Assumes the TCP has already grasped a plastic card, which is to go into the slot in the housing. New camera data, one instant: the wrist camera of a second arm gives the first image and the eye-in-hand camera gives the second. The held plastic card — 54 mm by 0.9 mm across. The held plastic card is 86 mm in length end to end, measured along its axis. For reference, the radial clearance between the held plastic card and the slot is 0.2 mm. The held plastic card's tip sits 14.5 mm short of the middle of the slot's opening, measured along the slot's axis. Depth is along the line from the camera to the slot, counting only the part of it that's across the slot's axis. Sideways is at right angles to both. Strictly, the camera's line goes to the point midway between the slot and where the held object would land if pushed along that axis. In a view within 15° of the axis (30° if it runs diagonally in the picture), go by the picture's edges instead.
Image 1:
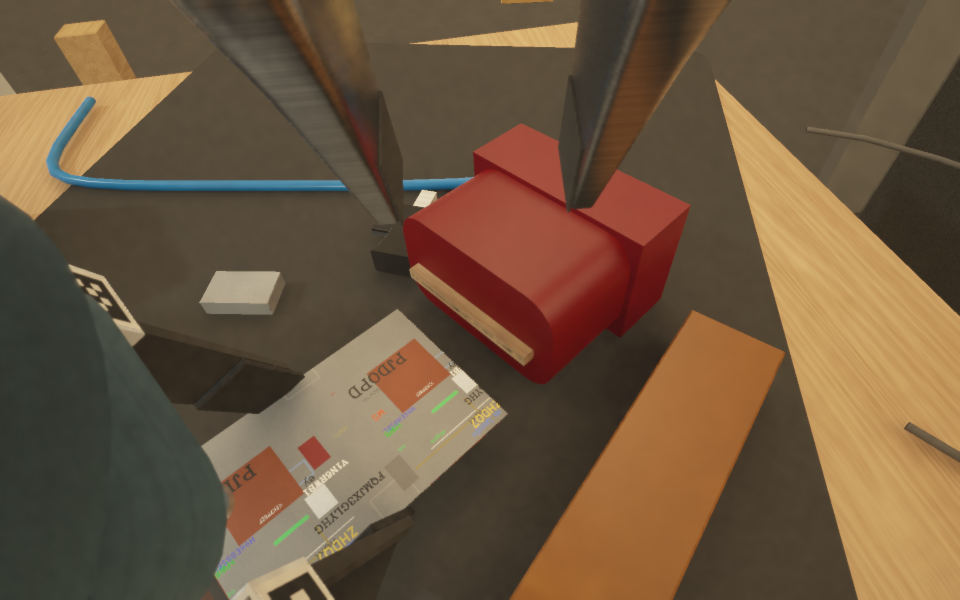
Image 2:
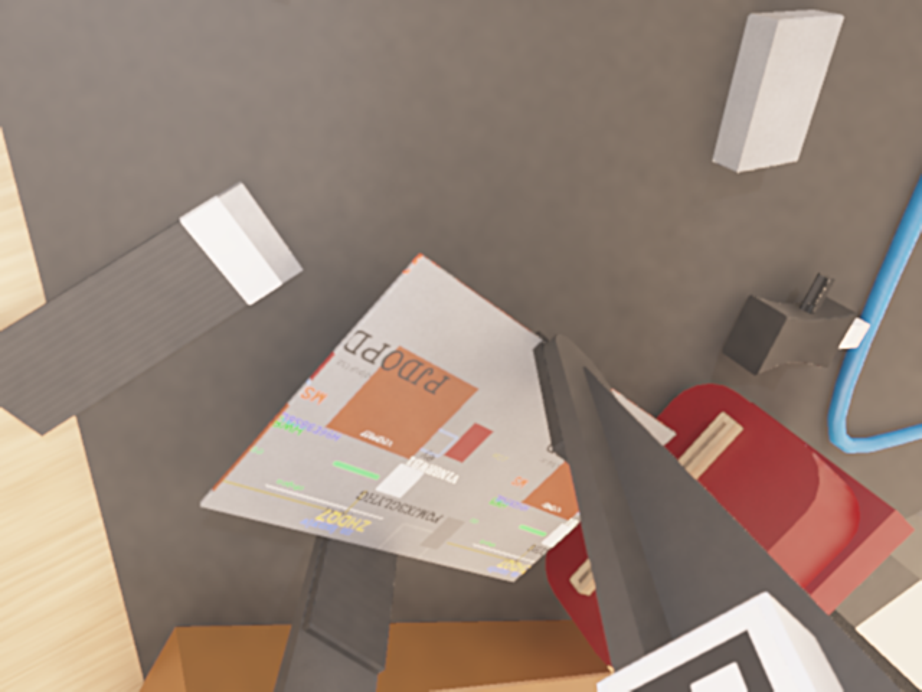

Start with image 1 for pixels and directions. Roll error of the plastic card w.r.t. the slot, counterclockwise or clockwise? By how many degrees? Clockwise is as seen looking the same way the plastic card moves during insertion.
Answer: Clockwise, 5.9°
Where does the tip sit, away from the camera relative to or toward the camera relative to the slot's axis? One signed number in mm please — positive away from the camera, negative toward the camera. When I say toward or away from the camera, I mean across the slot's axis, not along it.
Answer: -2
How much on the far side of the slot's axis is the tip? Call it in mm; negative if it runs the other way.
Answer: -2
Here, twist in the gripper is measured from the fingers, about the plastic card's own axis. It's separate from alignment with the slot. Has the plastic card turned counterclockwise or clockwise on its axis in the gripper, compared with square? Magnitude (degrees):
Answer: Counterclockwise, 9.0°
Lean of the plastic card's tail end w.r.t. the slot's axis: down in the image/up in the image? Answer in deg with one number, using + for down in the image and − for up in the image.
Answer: -0.4
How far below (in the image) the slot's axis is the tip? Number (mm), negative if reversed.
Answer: 9
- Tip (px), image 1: (449, 358)
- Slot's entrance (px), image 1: (462, 314)
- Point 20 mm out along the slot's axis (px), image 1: (418, 348)
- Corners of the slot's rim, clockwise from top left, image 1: (414, 275), (518, 356), (518, 358), (414, 277)
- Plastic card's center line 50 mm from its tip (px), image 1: (320, 460)
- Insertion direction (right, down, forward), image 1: [0.72, -0.54, 0.44]
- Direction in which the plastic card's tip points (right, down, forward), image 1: [0.72, -0.54, 0.44]
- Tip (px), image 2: (590, 509)
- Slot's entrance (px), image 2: (649, 504)
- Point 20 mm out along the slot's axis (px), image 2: (610, 485)
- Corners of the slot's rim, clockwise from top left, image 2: (720, 424), (724, 427), (582, 581), (580, 577)
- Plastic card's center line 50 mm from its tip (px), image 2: (456, 452)
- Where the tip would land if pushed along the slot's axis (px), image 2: (619, 521)
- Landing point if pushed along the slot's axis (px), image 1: (480, 333)
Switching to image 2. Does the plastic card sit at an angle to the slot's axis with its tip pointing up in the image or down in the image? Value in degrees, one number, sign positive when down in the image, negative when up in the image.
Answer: 0.4
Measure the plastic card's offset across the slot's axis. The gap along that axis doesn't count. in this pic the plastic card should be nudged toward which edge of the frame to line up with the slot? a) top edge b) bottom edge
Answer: a
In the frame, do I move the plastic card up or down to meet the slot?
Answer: up
